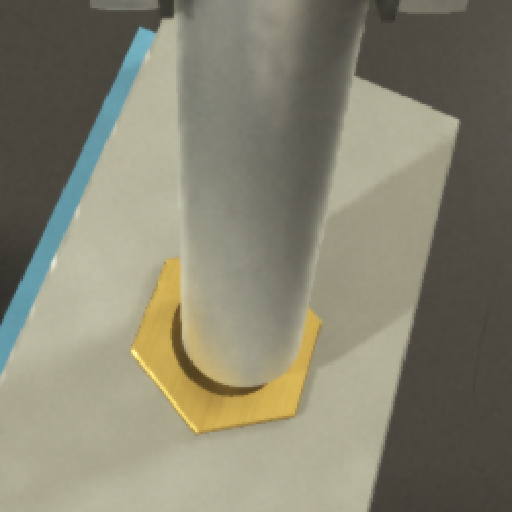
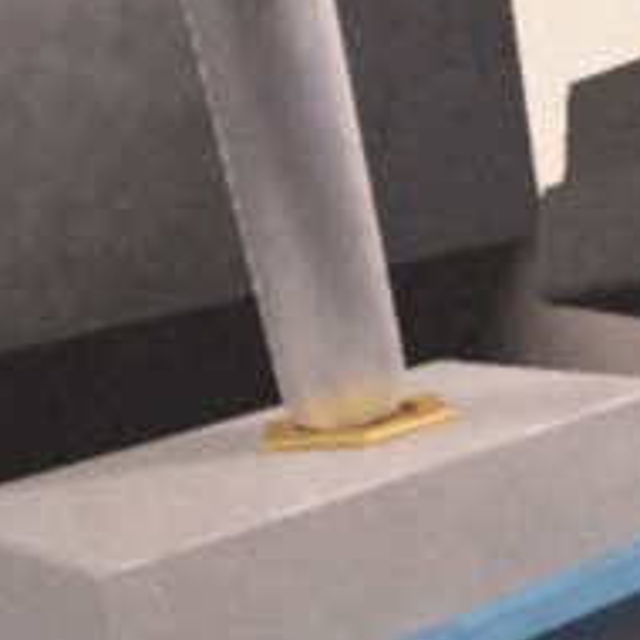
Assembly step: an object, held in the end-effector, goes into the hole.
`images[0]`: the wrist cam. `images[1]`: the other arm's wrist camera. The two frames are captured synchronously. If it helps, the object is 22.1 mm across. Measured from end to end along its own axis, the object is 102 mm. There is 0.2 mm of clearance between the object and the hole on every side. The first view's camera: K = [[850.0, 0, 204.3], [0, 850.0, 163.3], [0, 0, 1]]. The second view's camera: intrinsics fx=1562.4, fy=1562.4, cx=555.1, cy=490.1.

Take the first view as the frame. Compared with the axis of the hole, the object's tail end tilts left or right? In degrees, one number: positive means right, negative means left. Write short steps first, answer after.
Tip at (241, 331)
50 mm back along its center line: (257, 151)
If it were straight, that would be at (334, 248)
The difference has a component of 65.6 px left
At about 7.09 px/mm, that's 65.6 / 7.09 = 9.3 mm
Its tail end leans asin(9.3 / 50) = 11° that way, so its tip points right
=> -11
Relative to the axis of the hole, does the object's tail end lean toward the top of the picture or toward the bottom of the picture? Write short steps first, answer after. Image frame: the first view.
Tip at (241, 331)
50 mm back along its center line: (257, 151)
If it were straight, that would be at (334, 248)
The difference has a component of 100.2 px toward the top of the picture
At about 6.87 px/mm, that's 100.2 / 6.87 = 14.6 mm
Its tail end leans asin(14.6 / 50) = 17° that way, so its tip points toward the bottom of the picture
=> up
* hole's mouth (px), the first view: (230, 335)
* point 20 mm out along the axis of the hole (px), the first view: (257, 309)
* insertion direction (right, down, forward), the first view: [-0.21, 0.40, 0.90]
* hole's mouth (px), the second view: (355, 416)
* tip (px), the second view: (346, 394)
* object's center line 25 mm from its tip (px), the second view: (318, 270)
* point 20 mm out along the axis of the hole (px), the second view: (336, 305)
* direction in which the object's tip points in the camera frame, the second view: [0.11, 0.81, 0.58]
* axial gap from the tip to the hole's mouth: 4.0 mm
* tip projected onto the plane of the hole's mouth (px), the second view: (350, 416)
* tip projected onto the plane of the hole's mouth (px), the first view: (236, 336)
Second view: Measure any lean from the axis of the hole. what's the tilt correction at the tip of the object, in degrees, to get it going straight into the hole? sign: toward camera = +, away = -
+20°
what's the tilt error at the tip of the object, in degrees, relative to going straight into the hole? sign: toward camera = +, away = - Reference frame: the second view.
-20°
